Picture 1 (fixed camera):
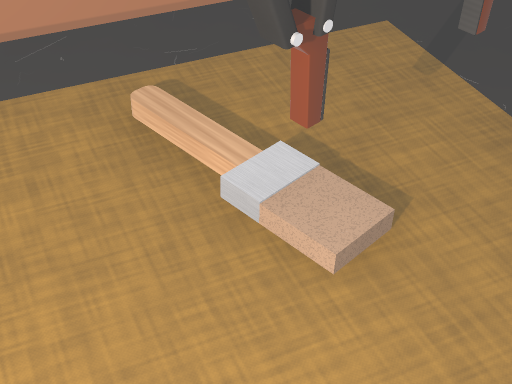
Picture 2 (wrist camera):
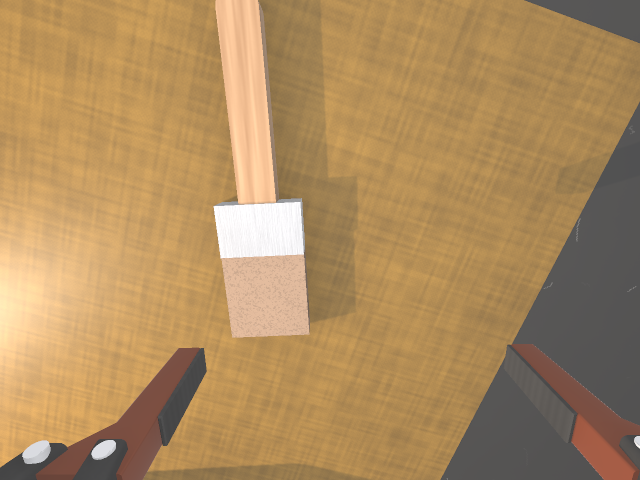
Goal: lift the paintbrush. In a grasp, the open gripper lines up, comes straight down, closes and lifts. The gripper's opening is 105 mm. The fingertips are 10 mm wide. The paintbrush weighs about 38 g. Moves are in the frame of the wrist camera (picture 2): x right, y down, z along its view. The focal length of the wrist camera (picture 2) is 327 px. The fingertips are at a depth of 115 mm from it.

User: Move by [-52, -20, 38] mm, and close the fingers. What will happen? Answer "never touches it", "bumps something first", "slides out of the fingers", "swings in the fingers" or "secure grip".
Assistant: never touches it

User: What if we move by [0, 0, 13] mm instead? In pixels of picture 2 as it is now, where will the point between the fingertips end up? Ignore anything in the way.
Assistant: [350, 345]

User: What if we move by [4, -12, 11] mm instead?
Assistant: [361, 315]
